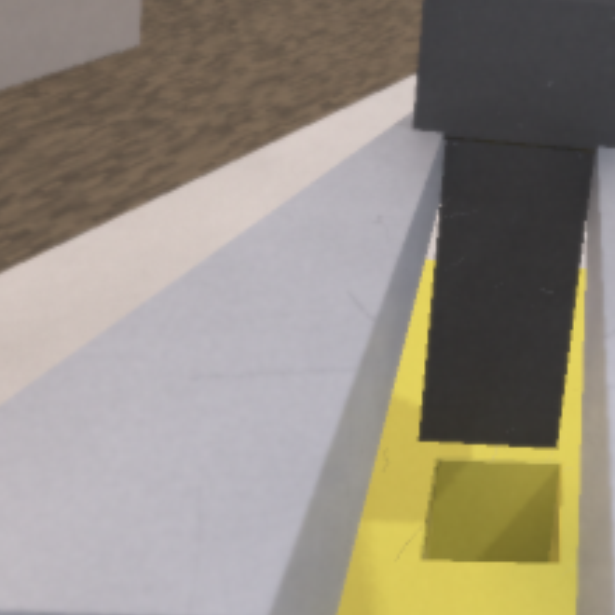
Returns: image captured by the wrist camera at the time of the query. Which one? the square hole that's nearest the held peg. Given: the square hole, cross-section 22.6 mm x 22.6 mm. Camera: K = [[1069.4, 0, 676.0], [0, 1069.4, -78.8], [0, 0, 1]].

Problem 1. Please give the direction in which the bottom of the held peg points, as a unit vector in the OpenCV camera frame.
[-0.13, 0.96, 0.23]
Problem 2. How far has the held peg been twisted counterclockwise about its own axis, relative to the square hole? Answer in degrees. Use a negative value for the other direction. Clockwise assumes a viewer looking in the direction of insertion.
-1
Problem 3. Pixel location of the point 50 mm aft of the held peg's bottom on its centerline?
(523, 128)
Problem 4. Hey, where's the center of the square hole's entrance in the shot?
(495, 507)
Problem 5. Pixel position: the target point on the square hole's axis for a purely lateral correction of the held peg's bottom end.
(507, 395)
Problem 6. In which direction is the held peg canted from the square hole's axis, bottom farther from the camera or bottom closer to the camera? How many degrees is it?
0°
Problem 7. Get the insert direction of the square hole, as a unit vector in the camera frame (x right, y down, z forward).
[-0.12, 0.97, 0.23]
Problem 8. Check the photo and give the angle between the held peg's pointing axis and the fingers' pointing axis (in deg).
90°
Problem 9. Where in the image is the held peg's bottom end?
(494, 398)
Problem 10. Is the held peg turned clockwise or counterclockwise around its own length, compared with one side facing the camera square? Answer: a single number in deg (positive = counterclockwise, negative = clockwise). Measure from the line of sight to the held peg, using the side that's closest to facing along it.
-1
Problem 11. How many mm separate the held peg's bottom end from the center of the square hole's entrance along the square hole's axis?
23 mm
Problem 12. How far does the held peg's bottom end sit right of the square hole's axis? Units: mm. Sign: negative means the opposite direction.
-2
